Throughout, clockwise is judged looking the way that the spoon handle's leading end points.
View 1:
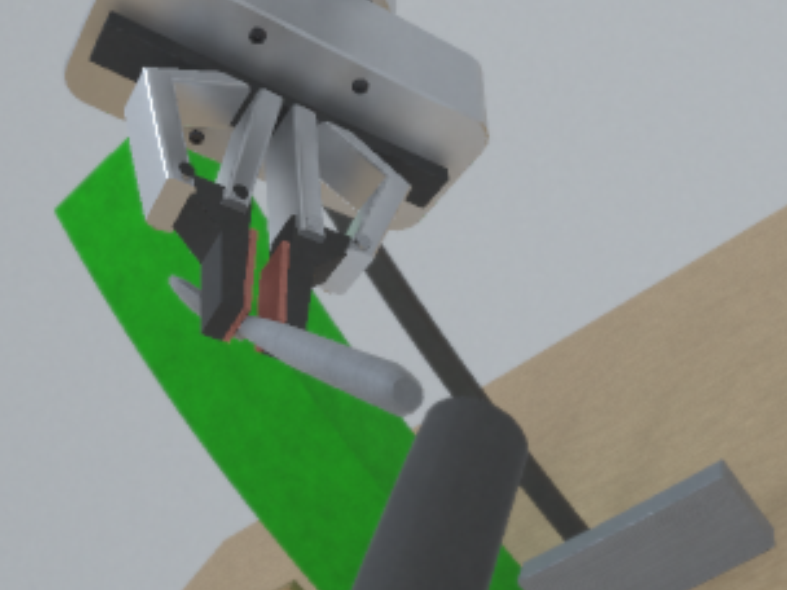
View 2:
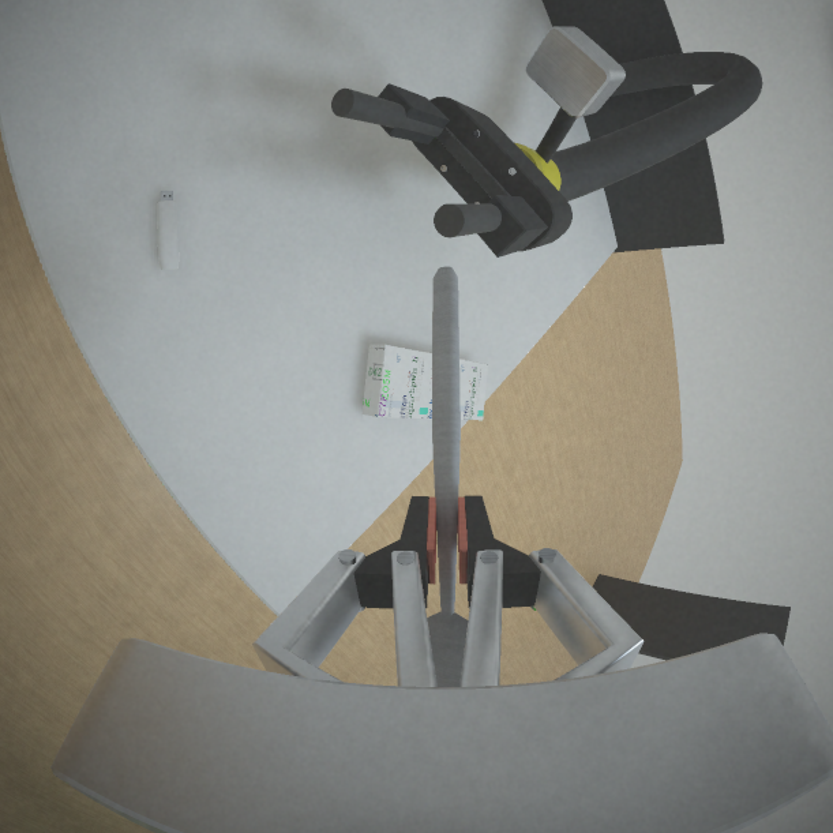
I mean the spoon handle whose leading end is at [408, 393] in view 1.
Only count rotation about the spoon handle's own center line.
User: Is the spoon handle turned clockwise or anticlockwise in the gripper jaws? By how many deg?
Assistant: 21° anticlockwise
